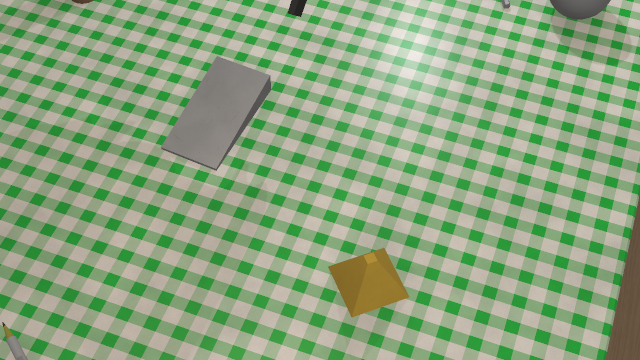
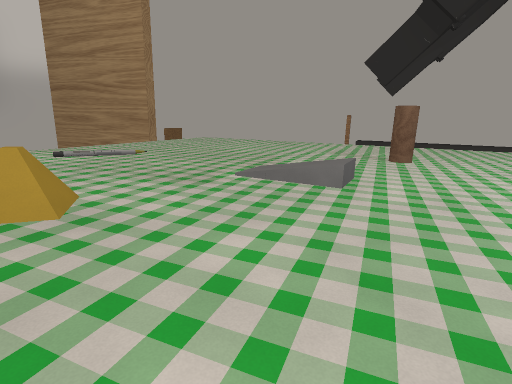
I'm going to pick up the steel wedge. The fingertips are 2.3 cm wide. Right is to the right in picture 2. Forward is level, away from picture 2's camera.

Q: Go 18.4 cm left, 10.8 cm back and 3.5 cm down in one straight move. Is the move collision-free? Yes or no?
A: Yes
